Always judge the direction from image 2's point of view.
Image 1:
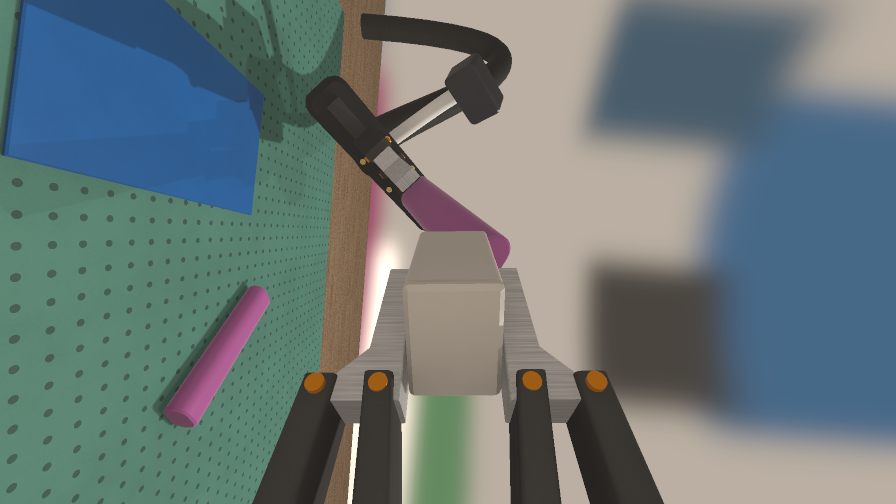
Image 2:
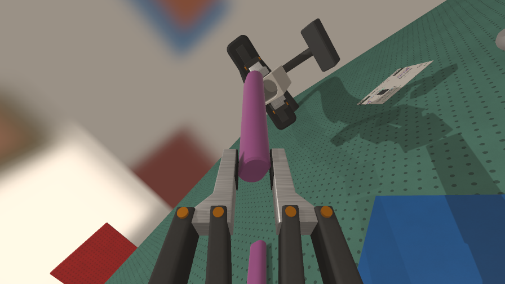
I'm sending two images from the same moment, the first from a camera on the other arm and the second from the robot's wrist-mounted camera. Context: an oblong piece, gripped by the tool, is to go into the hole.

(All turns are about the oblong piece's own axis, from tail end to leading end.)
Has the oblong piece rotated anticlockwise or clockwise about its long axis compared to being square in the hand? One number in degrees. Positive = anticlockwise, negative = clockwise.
-20
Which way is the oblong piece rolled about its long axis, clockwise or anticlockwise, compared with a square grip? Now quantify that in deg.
clockwise, 20°
